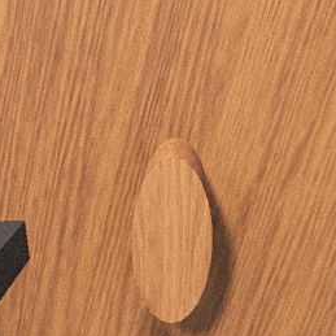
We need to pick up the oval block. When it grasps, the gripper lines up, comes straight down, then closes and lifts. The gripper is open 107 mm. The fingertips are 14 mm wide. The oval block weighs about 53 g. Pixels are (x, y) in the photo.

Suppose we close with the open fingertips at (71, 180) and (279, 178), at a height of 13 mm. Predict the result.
It's held firmly, and lifts cleanly.
